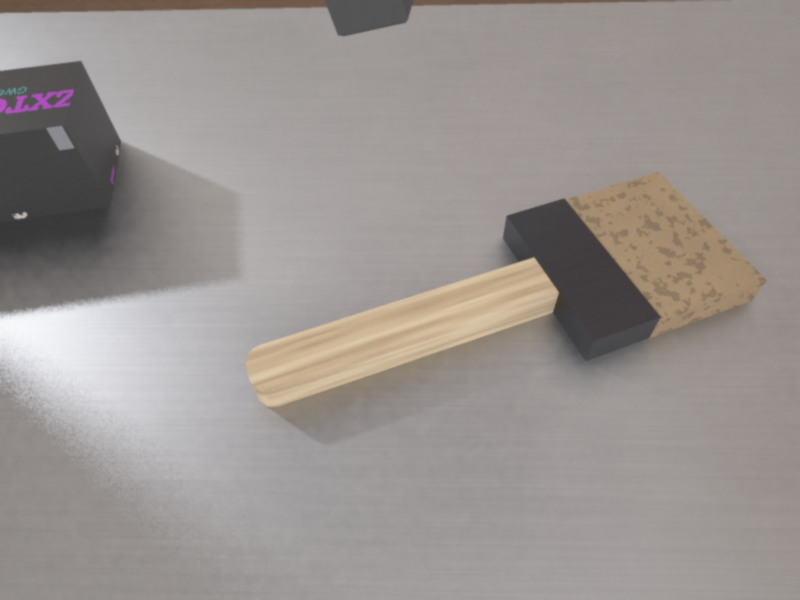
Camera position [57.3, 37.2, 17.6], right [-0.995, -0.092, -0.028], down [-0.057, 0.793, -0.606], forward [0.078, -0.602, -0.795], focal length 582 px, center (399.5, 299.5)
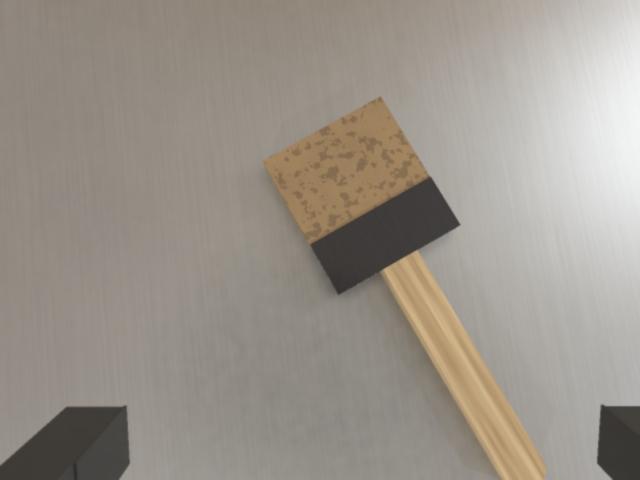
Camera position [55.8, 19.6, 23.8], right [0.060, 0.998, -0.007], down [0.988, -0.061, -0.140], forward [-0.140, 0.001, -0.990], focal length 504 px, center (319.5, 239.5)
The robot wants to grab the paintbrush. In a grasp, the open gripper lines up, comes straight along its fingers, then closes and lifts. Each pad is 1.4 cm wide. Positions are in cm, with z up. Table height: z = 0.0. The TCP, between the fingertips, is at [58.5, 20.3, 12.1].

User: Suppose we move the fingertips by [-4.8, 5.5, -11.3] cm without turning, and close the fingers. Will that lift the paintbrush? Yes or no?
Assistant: No

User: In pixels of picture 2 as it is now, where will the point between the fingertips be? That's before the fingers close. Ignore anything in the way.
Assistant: [456, 257]
